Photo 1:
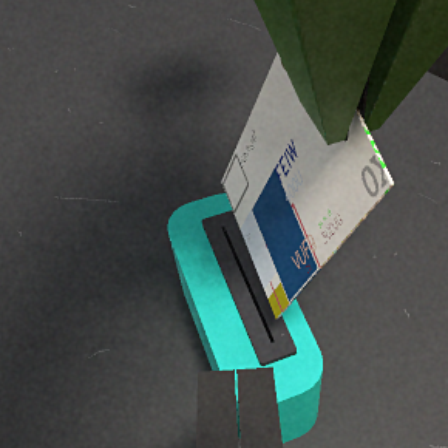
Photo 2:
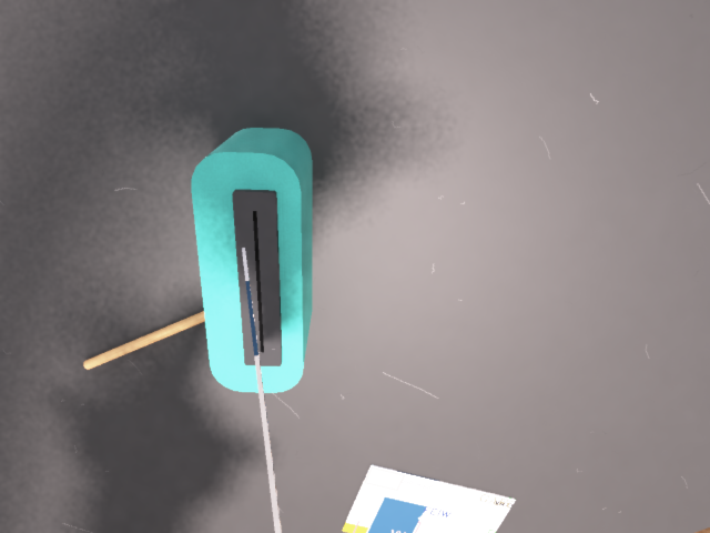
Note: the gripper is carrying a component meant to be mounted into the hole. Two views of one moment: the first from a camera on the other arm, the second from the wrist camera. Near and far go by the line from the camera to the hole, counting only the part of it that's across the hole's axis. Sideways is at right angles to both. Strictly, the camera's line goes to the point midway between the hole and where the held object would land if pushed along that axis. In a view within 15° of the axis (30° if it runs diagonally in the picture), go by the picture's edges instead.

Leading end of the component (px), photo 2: (252, 318)
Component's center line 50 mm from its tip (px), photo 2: (271, 466)
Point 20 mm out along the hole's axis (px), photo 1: (243, 250)
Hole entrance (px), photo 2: (258, 286)
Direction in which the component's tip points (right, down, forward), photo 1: [-0.33, 0.40, 0.85]

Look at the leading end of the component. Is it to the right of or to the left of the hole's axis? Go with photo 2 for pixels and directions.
Right

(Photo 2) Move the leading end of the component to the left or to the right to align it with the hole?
Left
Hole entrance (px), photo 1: (246, 281)
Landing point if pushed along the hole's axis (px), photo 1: (251, 280)

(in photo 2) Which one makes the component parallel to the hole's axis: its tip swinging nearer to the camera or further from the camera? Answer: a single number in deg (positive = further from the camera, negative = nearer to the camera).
+7
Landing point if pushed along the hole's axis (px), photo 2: (264, 287)

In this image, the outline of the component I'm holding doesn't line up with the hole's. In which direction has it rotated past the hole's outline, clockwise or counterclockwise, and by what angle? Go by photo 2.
Counterclockwise, 2°.

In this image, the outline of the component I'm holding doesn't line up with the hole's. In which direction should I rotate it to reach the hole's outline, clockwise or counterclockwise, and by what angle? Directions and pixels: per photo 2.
Clockwise, 2°.
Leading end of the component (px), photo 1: (248, 248)
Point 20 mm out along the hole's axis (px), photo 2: (247, 315)

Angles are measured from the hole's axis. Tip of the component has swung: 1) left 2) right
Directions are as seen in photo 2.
1

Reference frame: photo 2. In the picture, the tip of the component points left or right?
left
